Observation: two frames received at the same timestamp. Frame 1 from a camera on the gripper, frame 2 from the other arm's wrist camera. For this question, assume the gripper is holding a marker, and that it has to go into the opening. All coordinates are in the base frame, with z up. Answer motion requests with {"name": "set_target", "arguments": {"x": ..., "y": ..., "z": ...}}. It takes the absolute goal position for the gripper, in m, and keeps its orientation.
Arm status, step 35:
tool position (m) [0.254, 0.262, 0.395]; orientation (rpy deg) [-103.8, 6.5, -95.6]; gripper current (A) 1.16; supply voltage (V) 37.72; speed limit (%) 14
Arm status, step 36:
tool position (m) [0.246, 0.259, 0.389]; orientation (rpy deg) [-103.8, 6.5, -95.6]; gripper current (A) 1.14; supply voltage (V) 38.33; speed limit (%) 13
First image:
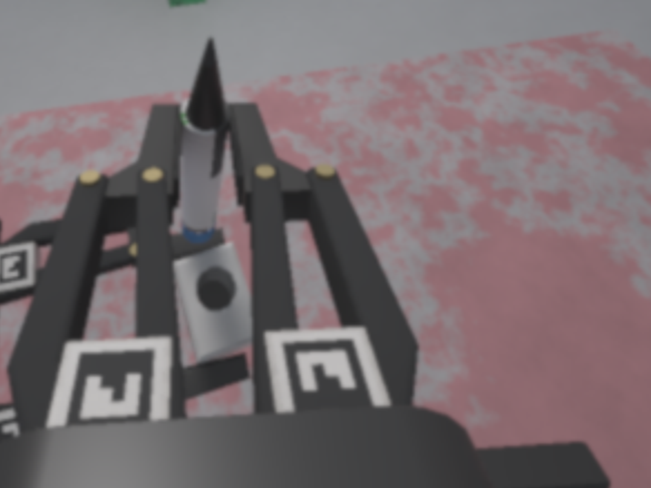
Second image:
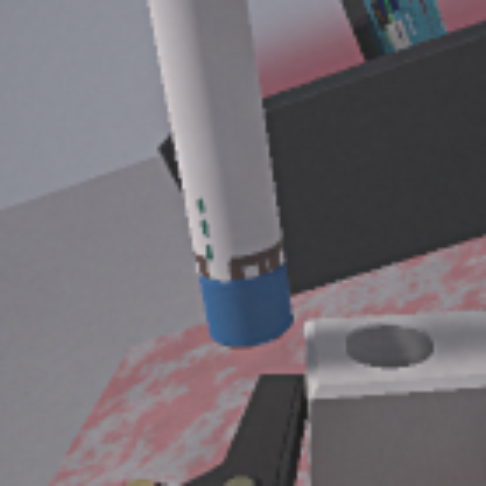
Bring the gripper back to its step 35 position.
{"name": "set_target", "arguments": {"x": 0.254, "y": 0.262, "z": 0.395}}
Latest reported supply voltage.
38.33 V
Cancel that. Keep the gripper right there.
{"name": "set_target", "arguments": {"x": 0.246, "y": 0.259, "z": 0.389}}
